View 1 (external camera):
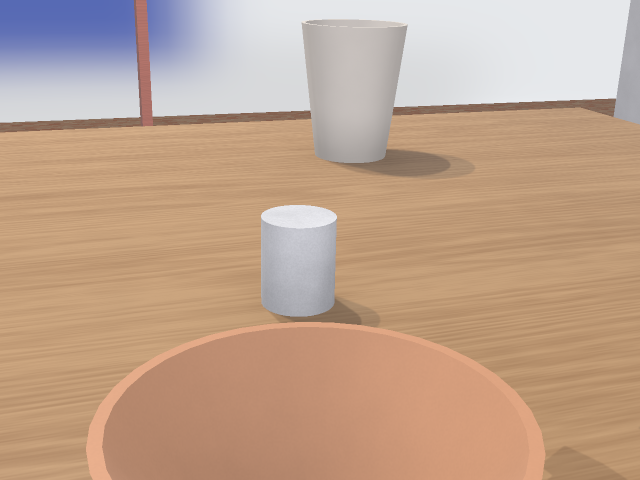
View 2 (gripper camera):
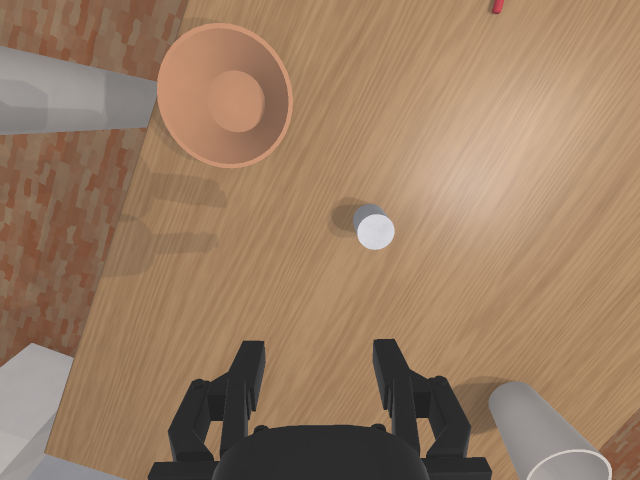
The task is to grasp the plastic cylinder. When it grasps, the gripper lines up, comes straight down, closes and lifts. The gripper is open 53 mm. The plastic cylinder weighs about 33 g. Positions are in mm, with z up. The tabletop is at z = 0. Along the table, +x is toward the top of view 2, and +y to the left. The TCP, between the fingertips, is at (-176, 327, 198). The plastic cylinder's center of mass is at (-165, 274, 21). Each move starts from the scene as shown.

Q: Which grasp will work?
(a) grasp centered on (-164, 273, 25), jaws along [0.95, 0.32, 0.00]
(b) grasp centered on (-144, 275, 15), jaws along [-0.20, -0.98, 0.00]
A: (a)

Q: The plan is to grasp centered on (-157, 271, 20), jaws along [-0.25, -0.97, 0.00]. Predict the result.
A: It's held firmly, and lifts cleanly.

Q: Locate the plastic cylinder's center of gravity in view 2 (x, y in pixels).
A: (372, 225)
